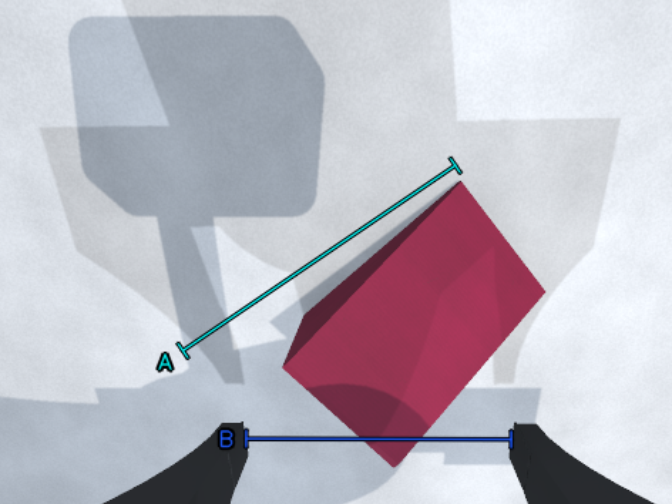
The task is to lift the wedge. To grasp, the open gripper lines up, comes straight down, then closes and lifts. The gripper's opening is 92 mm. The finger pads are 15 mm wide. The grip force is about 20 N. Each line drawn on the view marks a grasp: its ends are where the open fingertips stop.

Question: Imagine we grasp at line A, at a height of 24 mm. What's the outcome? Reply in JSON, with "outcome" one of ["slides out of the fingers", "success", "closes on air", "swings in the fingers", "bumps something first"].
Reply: {"outcome": "closes on air"}
